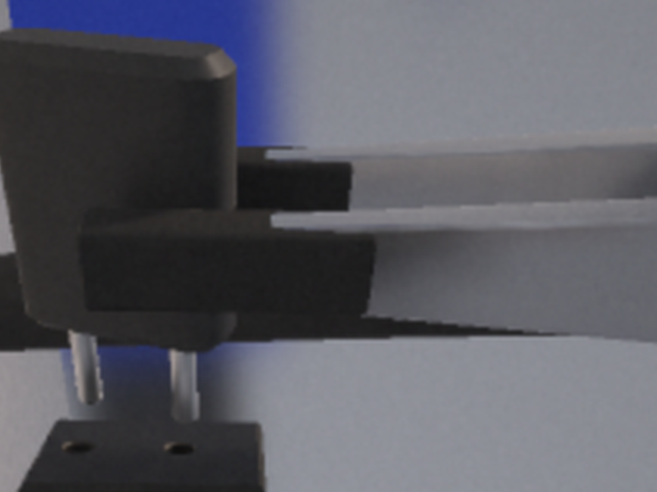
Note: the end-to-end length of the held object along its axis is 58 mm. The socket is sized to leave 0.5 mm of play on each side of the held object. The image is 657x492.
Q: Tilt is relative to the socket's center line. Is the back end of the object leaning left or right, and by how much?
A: Left, 1.6°

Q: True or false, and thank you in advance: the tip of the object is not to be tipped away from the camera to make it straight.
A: True

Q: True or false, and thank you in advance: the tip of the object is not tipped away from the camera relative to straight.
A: False

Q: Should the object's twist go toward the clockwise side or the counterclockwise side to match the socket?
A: counterclockwise

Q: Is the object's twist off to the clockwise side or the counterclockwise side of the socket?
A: clockwise

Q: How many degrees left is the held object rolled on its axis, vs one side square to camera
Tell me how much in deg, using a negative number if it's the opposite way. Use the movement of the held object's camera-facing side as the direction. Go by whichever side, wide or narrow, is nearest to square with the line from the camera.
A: 26.6

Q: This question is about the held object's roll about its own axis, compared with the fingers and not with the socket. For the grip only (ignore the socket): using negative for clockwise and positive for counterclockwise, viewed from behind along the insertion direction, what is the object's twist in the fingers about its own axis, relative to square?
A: -18.1°

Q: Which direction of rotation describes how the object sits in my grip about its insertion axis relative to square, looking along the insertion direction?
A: Clockwise

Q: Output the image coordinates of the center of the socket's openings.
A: (129, 447)

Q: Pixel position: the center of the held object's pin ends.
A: (137, 408)

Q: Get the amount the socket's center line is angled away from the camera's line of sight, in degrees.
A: 66.6

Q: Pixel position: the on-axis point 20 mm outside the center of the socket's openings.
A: (122, 341)

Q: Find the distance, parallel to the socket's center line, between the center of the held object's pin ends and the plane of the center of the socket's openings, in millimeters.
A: 6.8 mm

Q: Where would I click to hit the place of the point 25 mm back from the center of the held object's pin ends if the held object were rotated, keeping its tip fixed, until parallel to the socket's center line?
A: (129, 269)

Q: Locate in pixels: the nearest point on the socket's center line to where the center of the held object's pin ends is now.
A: (126, 413)

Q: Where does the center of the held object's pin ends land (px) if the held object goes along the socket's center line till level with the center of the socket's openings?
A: (139, 443)
